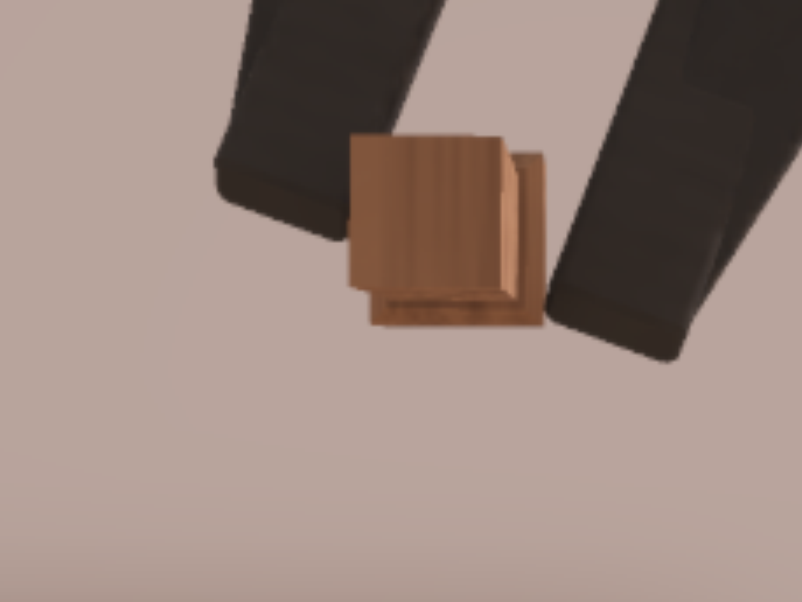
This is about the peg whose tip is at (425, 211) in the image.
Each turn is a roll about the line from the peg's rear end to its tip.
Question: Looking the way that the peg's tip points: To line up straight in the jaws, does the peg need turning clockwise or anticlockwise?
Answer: anticlockwise
